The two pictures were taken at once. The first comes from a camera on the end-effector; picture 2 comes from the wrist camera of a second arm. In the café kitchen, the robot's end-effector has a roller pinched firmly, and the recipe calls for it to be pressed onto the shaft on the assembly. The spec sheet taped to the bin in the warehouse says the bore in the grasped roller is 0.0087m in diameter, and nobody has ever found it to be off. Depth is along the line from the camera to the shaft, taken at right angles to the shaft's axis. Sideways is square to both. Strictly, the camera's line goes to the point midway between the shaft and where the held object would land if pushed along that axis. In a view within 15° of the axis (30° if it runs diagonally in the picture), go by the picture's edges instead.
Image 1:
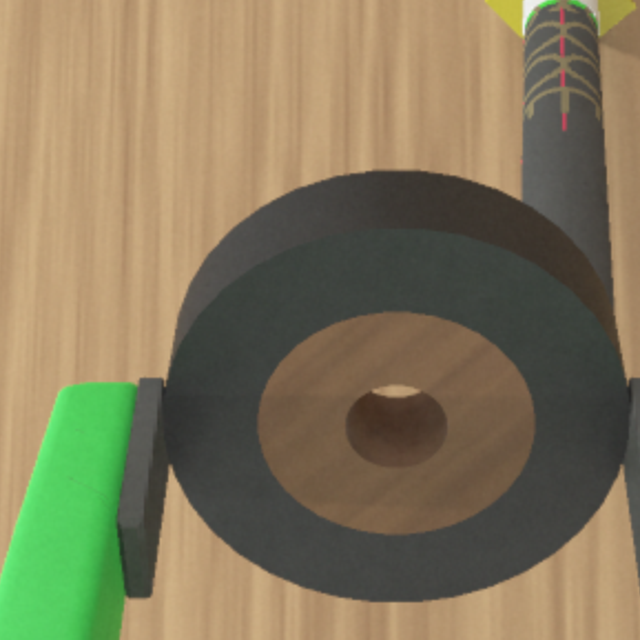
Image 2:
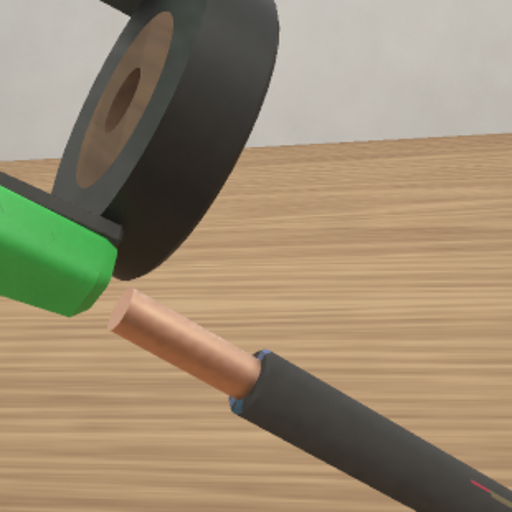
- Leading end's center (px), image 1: (396,357)
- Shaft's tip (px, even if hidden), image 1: (570,486)
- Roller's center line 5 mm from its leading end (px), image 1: (396,391)
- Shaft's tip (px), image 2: (120,308)
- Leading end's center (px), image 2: (191,141)
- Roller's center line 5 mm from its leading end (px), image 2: (157,121)
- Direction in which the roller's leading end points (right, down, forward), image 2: [0.81, 0.35, 0.48]
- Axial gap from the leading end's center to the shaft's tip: 3 mm
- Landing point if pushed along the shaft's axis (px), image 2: (211,155)
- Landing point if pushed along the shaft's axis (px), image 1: (398,336)
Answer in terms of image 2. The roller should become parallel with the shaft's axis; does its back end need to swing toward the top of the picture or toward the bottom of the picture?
Up
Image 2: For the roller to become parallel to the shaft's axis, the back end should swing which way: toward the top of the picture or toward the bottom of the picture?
Up
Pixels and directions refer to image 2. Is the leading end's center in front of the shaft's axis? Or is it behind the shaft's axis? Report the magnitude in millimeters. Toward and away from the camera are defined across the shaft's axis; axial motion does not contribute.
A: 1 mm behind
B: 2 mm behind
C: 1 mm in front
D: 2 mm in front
D
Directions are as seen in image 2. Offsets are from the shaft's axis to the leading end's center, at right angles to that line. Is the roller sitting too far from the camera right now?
No
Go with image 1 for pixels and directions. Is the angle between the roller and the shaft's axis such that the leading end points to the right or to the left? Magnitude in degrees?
3.9 degrees left
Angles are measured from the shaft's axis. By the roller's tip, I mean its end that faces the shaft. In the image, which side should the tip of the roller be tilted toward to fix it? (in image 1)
Right
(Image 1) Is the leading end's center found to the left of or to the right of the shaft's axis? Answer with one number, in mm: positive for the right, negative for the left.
-16
